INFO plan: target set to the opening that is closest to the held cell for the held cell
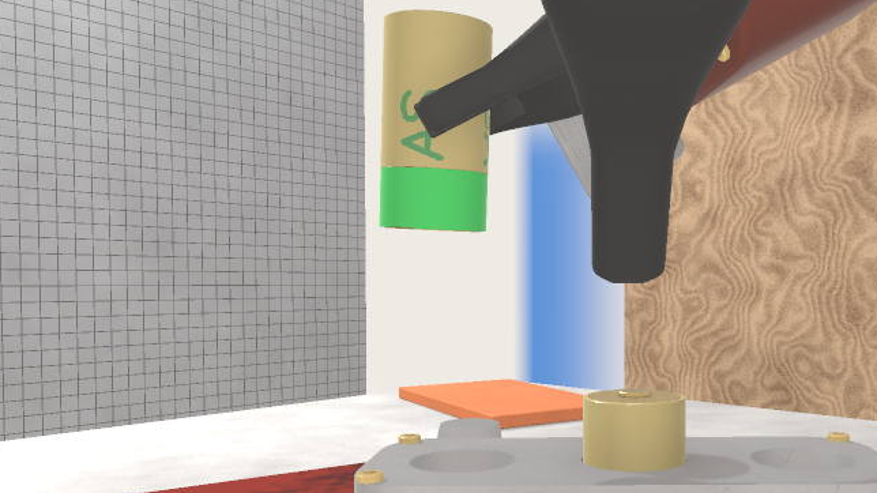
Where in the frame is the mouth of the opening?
[463, 460]
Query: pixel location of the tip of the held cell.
[433, 229]
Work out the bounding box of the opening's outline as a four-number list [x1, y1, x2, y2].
[409, 449, 516, 472]
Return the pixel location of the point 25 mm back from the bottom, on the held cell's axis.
[436, 127]
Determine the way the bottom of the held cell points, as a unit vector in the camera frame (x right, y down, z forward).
[-0.05, 0.99, 0.09]
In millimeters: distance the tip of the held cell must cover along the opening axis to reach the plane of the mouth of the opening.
57.8 mm
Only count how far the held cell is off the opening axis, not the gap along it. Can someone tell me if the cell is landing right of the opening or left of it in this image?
It's landing left of it.
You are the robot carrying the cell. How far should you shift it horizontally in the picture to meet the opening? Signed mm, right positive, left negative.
+7.2 mm
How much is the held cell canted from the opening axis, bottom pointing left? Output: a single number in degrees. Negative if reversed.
2
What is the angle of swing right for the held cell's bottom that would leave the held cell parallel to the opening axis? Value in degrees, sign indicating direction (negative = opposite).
2
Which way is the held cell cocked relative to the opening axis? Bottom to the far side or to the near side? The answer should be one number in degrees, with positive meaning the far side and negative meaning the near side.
4
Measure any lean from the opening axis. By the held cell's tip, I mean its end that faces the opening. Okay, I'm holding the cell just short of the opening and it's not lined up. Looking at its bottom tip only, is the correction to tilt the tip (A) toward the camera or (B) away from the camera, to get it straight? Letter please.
A
